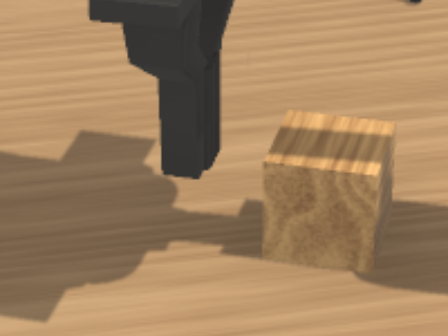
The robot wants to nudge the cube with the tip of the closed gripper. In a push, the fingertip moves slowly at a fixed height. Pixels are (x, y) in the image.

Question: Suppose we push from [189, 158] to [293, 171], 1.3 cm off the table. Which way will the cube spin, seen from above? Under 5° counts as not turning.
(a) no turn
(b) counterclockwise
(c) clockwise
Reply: c
